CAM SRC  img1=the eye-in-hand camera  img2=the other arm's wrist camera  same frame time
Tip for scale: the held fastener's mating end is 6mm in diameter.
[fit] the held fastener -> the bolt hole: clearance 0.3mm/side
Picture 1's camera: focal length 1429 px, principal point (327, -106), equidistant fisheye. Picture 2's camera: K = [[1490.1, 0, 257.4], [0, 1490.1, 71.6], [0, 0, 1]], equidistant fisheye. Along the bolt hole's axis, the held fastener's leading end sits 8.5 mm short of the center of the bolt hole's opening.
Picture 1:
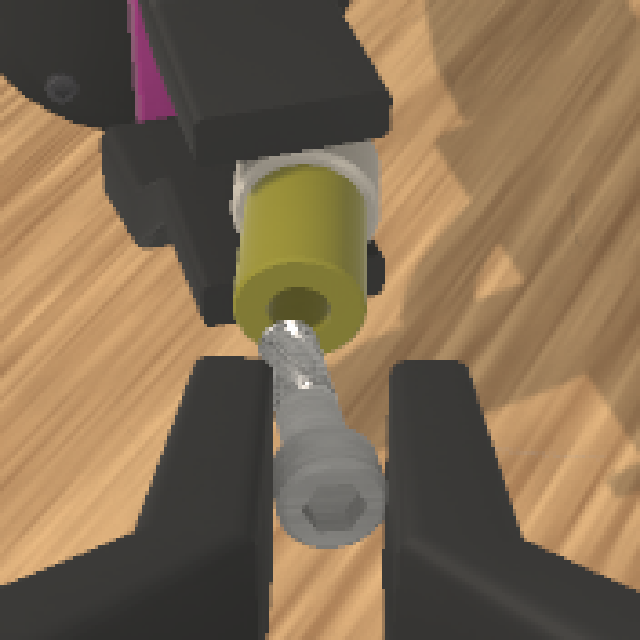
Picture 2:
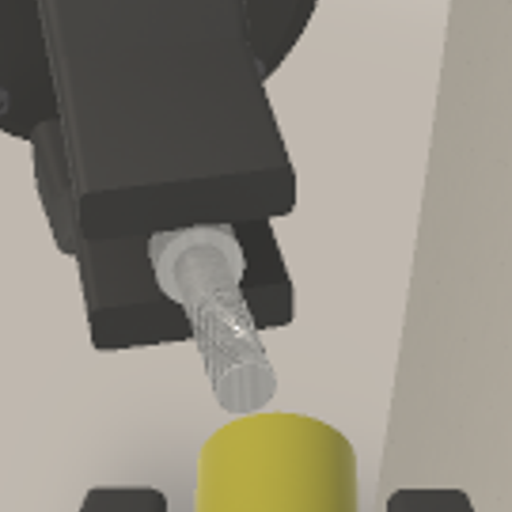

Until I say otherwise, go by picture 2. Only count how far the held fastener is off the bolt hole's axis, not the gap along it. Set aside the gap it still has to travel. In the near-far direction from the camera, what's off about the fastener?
It's too near the camera.

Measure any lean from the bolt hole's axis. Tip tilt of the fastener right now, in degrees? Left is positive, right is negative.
-13°

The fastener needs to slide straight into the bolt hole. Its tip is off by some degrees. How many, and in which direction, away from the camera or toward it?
11 degrees, toward the camera.

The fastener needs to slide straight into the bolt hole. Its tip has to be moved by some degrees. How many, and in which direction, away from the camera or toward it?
11 degrees, away from the camera.
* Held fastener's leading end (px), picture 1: (288, 345)
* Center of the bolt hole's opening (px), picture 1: (299, 311)
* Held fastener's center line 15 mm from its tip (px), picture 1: (310, 424)
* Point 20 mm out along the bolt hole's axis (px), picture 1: (290, 449)
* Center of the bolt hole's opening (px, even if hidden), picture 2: (277, 463)
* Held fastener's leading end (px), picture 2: (246, 388)
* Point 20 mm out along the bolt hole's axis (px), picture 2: (278, 311)
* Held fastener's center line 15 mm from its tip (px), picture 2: (214, 305)
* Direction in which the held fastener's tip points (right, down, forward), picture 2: [0.22, 0.37, -0.90]
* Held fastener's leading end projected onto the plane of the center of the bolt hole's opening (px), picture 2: (244, 457)
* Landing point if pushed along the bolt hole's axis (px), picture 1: (291, 289)

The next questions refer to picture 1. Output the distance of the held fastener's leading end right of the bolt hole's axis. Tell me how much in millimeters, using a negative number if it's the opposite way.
-0.9

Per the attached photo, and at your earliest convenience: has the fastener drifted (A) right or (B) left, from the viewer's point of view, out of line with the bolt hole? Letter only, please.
B
